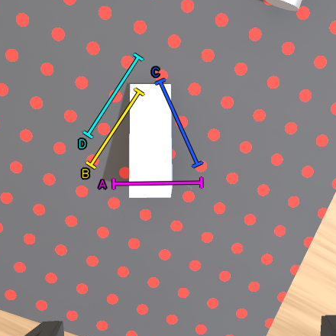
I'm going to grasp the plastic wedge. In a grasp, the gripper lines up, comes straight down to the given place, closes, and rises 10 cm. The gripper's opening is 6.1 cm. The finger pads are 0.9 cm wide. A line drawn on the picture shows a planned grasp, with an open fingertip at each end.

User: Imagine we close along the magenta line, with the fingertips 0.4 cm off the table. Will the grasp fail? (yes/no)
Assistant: no
